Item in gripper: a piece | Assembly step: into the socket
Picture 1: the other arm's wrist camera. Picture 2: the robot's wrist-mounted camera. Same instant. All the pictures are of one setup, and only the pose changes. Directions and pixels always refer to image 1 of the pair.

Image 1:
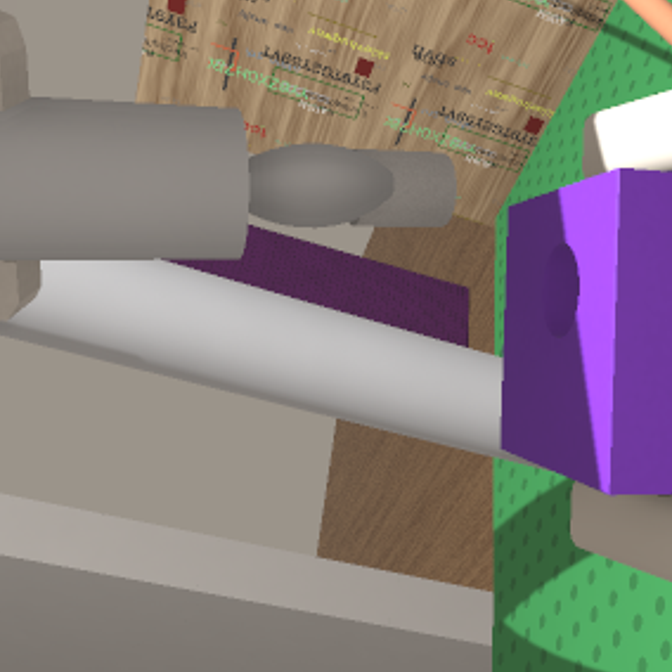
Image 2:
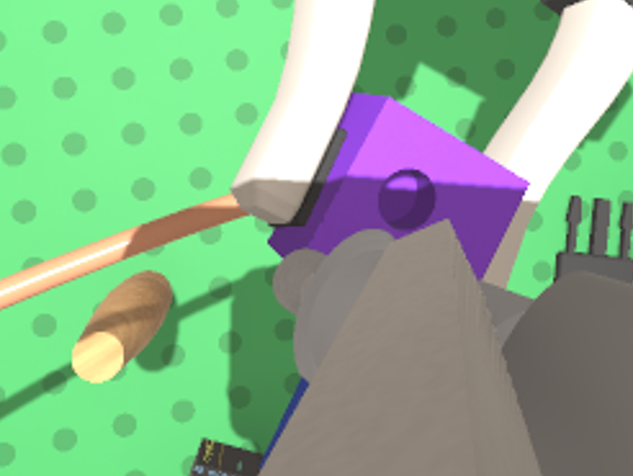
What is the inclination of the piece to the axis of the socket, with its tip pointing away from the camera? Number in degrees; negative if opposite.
6

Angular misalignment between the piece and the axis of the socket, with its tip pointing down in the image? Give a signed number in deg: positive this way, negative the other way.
-3

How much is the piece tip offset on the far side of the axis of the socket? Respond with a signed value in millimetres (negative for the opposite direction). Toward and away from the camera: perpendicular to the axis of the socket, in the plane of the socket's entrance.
16

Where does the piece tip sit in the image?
(443, 190)

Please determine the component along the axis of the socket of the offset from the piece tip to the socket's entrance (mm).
7

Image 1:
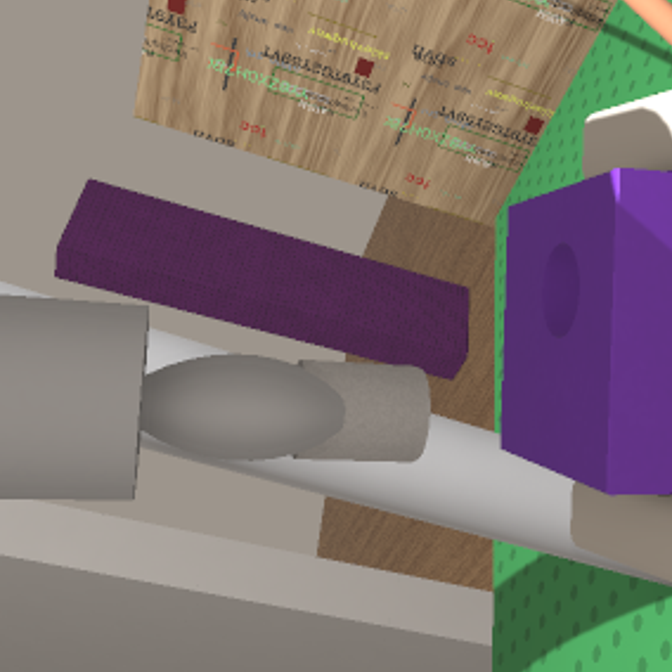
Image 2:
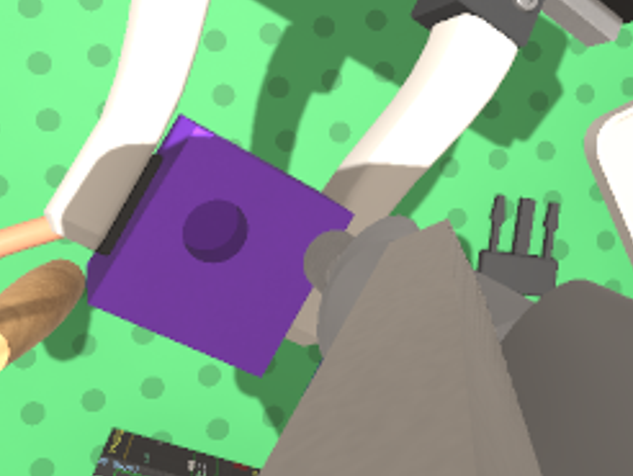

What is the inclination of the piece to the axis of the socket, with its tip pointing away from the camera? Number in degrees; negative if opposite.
1

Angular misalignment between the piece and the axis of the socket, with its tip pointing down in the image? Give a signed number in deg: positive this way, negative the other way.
2

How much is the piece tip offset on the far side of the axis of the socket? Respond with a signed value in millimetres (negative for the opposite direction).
-5

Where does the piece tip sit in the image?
(417, 414)

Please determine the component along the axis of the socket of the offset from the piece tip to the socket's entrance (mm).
15

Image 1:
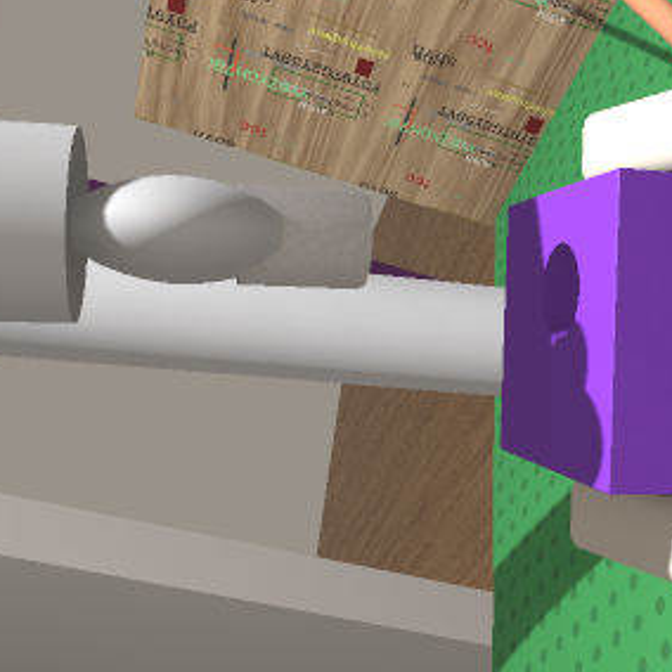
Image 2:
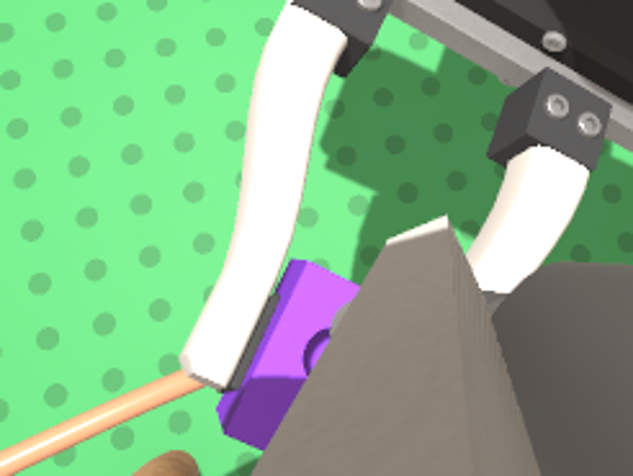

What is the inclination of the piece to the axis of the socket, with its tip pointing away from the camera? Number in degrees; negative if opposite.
0

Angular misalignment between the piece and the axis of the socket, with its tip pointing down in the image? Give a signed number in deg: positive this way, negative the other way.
0

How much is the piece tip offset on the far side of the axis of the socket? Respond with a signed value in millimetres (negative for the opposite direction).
-5

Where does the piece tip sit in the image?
(363, 240)

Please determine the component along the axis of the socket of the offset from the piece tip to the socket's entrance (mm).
20

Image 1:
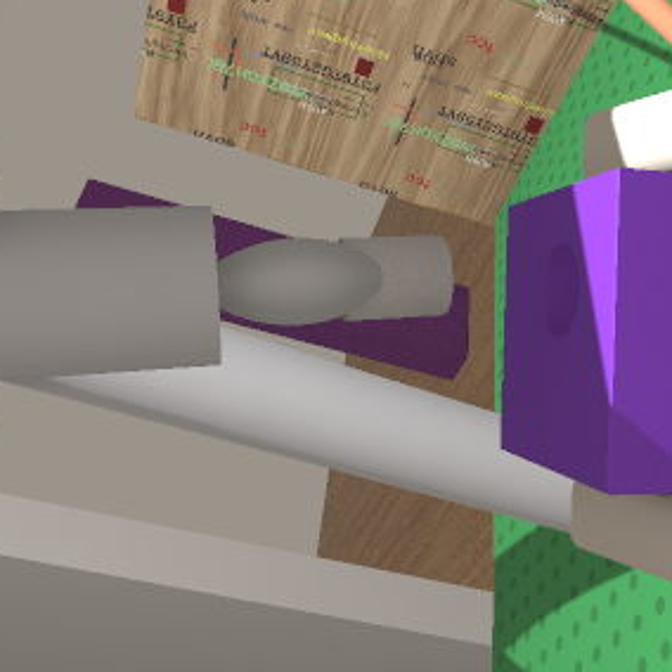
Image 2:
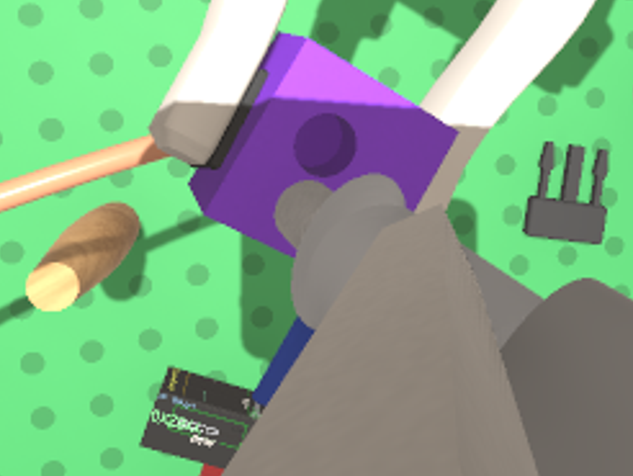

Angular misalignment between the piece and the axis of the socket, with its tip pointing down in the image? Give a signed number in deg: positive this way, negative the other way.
-5

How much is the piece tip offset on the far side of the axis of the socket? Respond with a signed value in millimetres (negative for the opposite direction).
8

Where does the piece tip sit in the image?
(442, 275)

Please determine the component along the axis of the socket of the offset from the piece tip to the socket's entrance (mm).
9

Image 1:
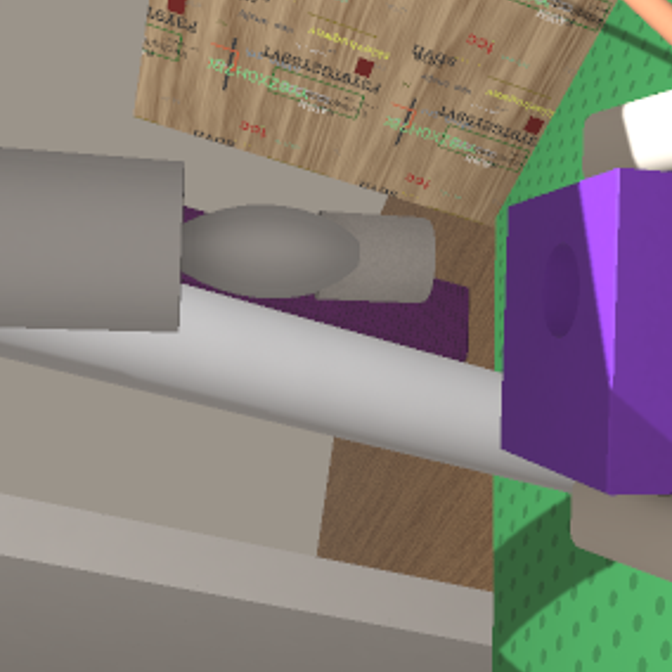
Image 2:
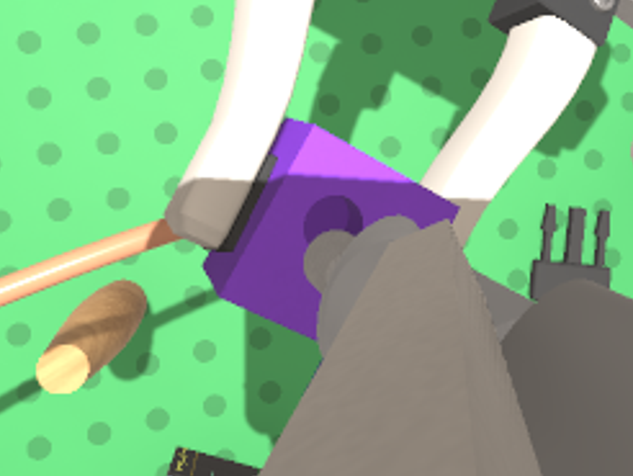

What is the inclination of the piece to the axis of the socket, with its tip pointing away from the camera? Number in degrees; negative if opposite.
0

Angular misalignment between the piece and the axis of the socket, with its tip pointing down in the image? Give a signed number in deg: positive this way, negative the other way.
0

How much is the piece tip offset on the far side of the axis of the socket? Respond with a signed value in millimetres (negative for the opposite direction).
4

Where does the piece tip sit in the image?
(425, 260)

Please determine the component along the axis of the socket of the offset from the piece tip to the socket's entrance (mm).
12
